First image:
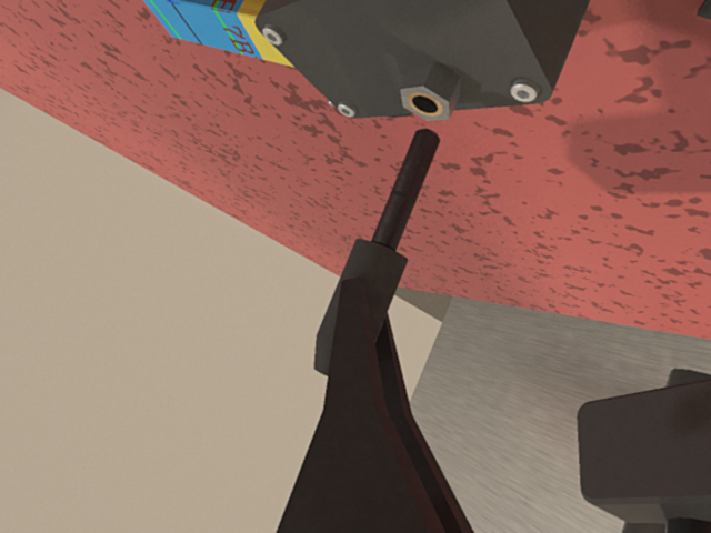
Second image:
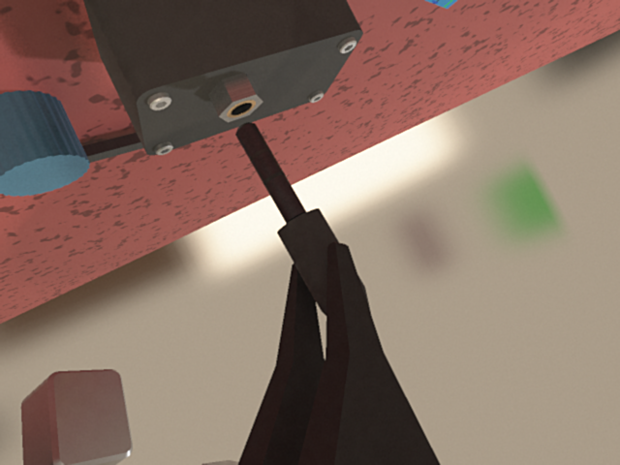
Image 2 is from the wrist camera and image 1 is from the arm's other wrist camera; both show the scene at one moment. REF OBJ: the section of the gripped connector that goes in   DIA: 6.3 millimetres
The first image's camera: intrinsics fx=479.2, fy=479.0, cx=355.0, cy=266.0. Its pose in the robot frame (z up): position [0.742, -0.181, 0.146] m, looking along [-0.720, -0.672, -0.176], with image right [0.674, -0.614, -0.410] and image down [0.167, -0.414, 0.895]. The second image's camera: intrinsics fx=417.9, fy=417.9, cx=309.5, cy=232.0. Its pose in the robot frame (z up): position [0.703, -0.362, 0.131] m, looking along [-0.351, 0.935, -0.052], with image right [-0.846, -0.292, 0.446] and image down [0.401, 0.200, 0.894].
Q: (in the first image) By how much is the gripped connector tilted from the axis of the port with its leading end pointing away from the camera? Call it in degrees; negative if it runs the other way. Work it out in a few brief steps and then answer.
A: Leading end at [429, 133]
30 mm back along its center line: [381, 249]
If it were straight, that would be at [378, 245]
The difference has a component of 2.6 px away from the camera
At about 1.02 px/mm, that's 2.6 / 1.02 = 2.5 mm
Its back end leans asin(2.5 / 30) = 5° that way, so its leading end points towards the camera
=> -5
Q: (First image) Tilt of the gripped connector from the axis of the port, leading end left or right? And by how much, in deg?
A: left, 2 deg
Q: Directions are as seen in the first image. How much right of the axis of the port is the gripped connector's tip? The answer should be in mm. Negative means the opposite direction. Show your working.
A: Leading end at [429, 133], port at [425, 104]
Gap along the axis ≈ 6.3 mm
Pushed straight in, it lands at [439, 110]
Its miss has a component of 15.6 px right
Scale that way ≈ 4.2 px/mm
Offset = 15.6 / 4.2 = 3.7 mm
=> +3.7
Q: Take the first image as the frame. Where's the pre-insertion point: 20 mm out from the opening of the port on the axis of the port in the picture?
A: [391, 176]
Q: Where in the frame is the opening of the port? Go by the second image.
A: [241, 109]
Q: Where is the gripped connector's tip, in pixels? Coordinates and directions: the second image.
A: [244, 127]
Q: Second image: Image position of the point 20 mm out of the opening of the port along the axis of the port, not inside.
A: [272, 171]
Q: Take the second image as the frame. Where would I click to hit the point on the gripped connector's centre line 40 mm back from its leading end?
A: [317, 253]
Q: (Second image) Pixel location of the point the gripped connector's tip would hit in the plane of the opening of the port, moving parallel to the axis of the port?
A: [234, 107]
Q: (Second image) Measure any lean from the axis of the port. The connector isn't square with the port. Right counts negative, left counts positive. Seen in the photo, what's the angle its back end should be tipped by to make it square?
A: 3°
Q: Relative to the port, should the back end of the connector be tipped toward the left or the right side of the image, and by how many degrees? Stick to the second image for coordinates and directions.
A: Toward the left side, 3 degrees
